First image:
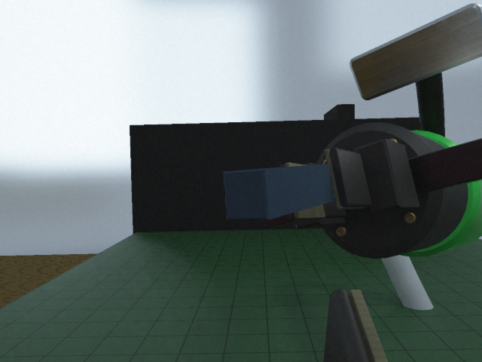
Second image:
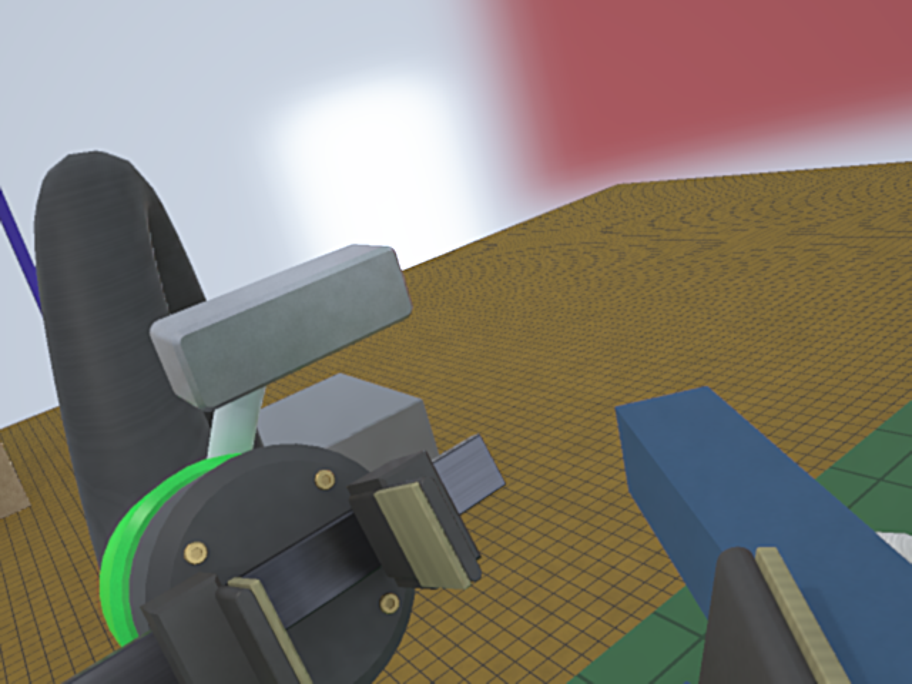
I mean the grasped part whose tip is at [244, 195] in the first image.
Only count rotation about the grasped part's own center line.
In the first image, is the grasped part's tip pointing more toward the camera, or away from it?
toward

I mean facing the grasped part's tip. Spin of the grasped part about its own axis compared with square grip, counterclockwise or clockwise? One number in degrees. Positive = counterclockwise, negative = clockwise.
-12

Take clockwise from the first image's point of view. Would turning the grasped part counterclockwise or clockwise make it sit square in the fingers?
counterclockwise

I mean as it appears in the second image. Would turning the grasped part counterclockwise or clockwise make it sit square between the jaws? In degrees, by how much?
clockwise, 12°

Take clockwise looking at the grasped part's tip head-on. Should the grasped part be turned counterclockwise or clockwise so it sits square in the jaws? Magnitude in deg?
counterclockwise, 12°
